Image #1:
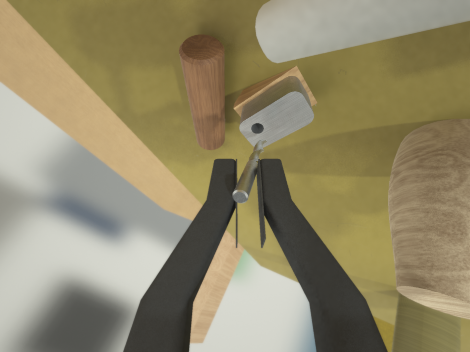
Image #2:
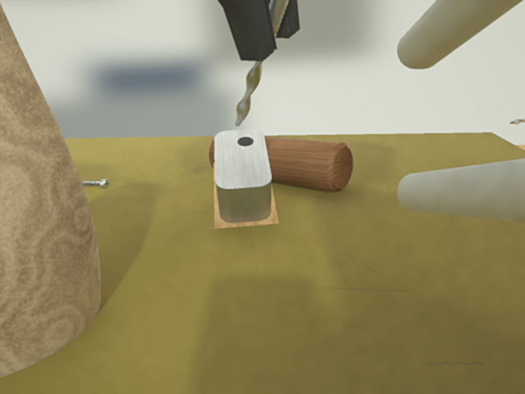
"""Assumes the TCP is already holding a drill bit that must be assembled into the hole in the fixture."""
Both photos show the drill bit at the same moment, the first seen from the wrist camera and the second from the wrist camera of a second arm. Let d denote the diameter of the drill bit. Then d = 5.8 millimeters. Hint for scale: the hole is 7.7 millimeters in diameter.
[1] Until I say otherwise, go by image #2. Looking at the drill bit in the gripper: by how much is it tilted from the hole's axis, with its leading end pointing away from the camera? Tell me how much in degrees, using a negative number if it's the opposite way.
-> +3
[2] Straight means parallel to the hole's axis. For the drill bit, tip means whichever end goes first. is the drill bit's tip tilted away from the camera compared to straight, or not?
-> yes
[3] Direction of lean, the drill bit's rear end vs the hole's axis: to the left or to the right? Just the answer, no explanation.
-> right
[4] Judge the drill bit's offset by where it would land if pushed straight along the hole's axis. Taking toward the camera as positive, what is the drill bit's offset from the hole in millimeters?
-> 1.7 mm
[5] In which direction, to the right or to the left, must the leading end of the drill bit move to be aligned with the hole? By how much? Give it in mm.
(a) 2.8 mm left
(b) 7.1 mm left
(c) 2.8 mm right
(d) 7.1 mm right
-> c
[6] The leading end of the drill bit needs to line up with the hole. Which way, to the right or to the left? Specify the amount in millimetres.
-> right, 2.8 mm
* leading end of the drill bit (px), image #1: (262, 141)
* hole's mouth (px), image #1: (257, 128)
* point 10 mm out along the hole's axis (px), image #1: (257, 138)
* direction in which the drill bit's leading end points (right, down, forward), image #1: [0.23, -0.46, 0.86]
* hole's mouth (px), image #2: (245, 141)
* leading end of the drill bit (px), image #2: (238, 122)
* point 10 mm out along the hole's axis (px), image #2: (244, 123)
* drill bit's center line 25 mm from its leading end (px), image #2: (255, 72)
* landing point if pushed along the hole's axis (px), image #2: (239, 143)
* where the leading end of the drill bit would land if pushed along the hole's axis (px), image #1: (262, 130)
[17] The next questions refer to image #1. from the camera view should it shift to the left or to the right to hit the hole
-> to the left
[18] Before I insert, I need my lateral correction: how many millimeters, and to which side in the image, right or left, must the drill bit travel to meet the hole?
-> 2.9 mm, left
